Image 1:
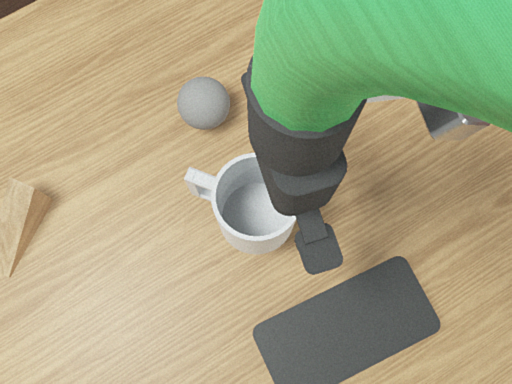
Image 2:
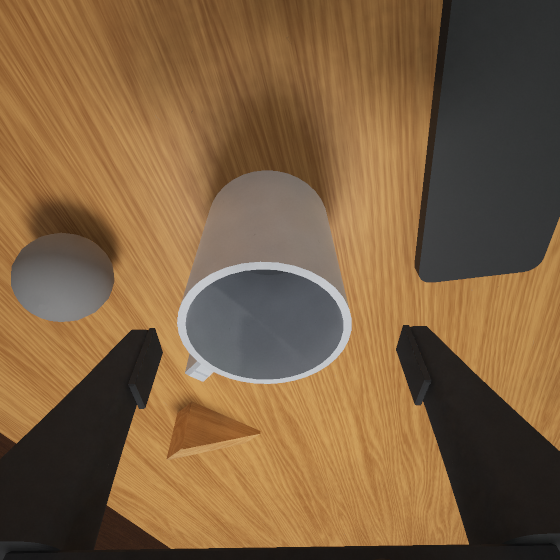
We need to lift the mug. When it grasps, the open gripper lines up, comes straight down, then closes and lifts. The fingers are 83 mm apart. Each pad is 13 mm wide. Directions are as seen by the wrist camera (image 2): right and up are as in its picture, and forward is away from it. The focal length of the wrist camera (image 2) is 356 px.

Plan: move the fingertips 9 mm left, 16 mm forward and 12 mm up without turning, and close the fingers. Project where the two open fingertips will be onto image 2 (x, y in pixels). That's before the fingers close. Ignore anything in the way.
(150, 302) and (362, 299)

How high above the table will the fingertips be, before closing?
92 mm

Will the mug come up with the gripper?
No.

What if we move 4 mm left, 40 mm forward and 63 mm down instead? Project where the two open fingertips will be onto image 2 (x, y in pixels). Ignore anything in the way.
(181, 461) and (361, 459)

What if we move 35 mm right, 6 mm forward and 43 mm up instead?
(261, 219) and (489, 217)
